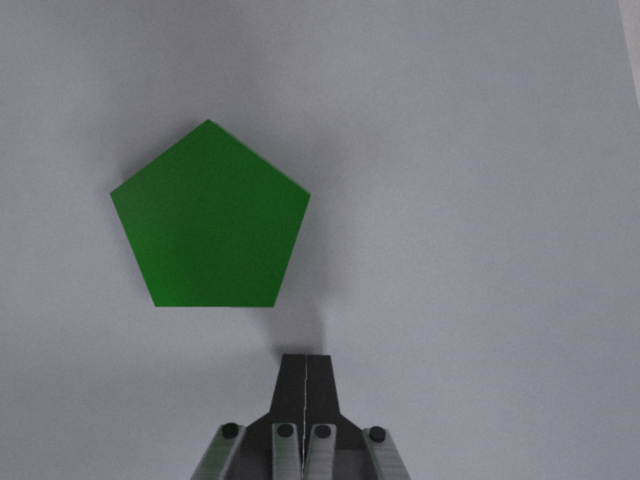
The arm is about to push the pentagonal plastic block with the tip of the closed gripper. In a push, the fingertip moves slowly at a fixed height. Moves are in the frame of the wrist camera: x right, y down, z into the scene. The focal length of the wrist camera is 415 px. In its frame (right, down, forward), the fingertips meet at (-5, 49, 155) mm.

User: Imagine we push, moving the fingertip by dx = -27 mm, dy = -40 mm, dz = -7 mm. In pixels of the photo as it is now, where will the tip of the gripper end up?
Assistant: (230, 266)

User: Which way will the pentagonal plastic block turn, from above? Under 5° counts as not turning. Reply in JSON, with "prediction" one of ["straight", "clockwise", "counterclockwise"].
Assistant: {"prediction": "straight"}
